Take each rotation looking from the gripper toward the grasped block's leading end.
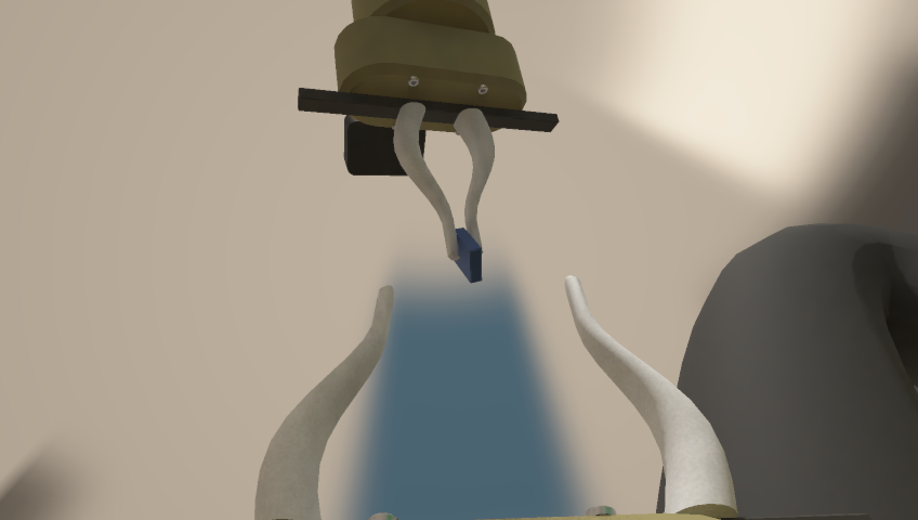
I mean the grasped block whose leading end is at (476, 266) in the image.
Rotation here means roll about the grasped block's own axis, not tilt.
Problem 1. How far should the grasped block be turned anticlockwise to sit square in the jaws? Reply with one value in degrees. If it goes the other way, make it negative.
11
